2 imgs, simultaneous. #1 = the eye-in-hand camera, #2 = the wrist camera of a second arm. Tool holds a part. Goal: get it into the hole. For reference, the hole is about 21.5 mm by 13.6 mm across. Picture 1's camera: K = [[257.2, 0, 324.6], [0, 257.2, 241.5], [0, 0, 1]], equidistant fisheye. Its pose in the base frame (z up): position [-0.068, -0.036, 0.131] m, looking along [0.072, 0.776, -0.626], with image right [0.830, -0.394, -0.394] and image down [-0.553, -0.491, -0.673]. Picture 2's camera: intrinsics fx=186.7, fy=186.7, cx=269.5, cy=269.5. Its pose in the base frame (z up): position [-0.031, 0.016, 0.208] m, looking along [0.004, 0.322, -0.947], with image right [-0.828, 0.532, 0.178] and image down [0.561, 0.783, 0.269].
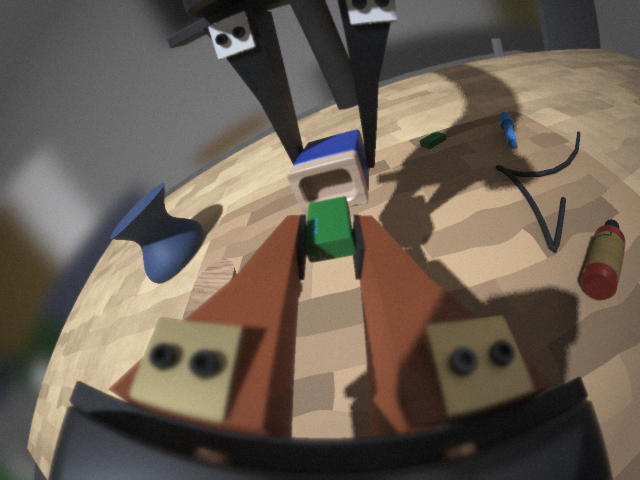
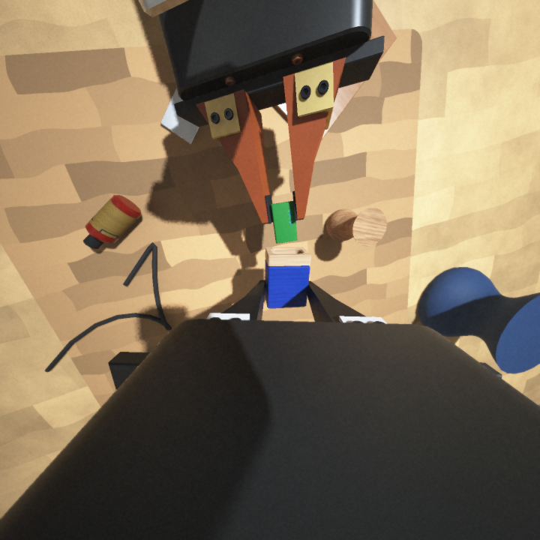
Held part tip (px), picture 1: (329, 207)
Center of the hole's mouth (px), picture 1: (327, 188)
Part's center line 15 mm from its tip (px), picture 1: (329, 229)
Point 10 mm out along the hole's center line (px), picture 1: (323, 201)
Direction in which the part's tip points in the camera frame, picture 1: [0.00, -0.62, 0.79]
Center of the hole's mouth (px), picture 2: (287, 250)
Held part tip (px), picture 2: (286, 240)
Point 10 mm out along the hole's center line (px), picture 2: (287, 236)
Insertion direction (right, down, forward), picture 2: [-0.02, 0.93, 0.36]
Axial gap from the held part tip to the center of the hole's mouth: 6.0 mm
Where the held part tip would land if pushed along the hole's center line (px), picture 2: (286, 248)
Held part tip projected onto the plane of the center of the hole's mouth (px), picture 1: (331, 200)

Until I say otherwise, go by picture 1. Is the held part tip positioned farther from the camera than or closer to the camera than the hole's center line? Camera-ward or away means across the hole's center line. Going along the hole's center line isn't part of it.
Farther

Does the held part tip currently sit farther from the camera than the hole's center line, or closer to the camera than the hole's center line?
Farther

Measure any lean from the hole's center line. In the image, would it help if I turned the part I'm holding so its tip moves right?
Yes

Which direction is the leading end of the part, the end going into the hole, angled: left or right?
left

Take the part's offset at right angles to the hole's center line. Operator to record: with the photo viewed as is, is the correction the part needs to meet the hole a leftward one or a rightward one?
Leftward

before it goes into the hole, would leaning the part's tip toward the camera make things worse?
no

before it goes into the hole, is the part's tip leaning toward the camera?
no

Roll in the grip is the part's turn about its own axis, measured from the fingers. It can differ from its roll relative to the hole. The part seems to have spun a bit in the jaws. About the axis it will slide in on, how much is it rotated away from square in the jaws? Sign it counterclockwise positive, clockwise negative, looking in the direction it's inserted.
14°

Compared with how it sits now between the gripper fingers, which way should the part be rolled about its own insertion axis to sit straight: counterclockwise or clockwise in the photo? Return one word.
clockwise

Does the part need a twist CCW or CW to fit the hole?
It needs a 5° twist CCW.
